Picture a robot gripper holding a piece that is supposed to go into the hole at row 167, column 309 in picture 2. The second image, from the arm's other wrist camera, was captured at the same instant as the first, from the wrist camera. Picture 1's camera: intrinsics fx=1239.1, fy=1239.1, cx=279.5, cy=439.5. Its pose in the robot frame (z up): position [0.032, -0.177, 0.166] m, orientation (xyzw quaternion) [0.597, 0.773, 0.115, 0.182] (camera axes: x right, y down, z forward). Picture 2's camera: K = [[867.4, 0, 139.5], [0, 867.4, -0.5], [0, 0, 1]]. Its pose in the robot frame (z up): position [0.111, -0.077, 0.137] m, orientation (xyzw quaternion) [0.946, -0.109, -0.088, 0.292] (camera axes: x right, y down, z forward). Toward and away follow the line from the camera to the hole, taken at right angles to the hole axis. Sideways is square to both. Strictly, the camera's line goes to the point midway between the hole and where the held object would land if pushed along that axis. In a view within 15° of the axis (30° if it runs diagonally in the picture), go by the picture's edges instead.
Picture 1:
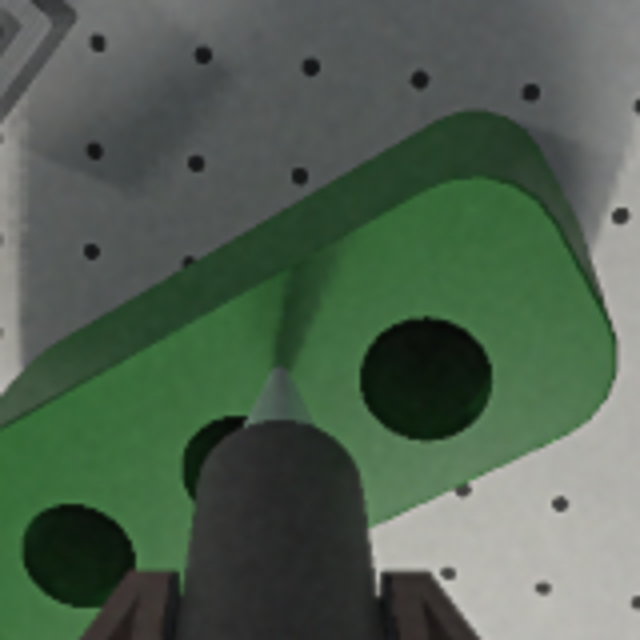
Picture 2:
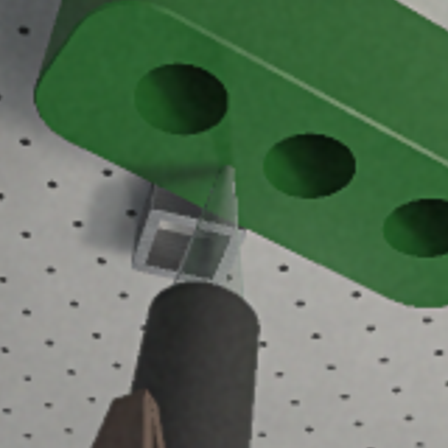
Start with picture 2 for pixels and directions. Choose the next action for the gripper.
Tilt the piece's rear end 4.0° to the right and 7.3° further from the camera, pivoting on its tip. Shift the piece 14.0 mm to the right. Then guide it straight in.
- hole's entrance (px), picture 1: (242,473)
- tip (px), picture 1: (280,376)
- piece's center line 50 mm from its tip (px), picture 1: (280,583)
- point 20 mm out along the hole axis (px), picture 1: (211,550)
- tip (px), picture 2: (226,170)
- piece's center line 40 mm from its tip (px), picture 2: (197,361)
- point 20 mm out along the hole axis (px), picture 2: (316,263)
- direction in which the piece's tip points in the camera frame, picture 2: [0.18, -0.46, 0.87]
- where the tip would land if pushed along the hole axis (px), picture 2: (226,169)
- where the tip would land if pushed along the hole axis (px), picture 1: (280,375)
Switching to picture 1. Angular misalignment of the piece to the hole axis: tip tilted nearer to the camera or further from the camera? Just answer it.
further
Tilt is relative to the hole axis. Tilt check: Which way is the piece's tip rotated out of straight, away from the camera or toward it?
The tip is rotated 3.8° away from the camera.
